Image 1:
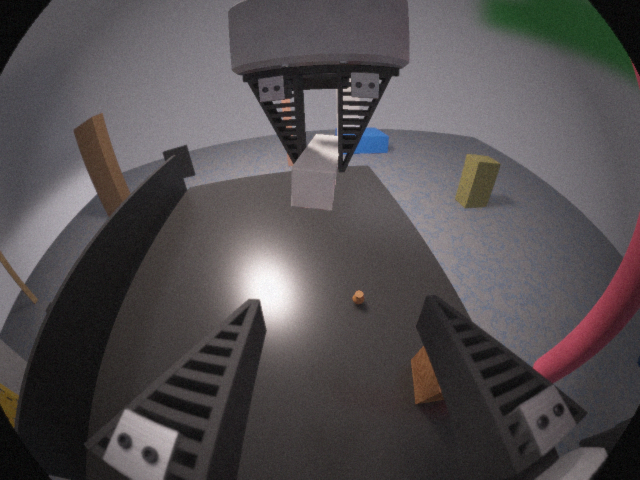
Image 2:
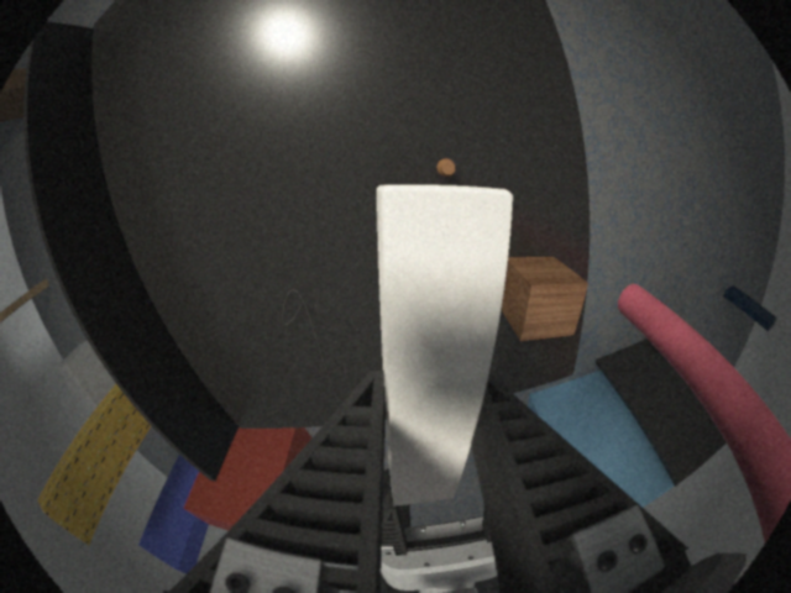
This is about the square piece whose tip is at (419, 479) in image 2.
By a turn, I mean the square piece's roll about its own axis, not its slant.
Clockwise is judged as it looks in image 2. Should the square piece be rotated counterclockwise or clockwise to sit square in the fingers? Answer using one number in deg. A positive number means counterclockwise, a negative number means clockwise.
-6
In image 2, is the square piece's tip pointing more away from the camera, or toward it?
away
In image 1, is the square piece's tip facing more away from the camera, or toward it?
toward
